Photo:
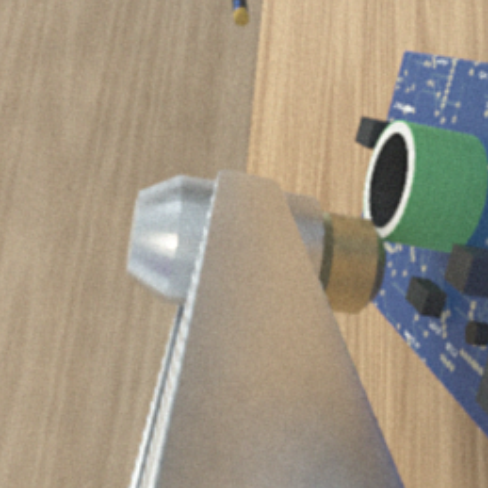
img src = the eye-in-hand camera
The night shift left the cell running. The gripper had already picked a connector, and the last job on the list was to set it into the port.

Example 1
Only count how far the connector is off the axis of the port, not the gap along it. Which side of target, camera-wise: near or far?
Near.
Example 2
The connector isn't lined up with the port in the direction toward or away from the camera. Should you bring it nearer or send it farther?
Farther
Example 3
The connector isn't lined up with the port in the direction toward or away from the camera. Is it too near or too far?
Too near
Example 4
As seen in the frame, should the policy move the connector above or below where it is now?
Above
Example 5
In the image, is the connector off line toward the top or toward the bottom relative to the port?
Toward the bottom
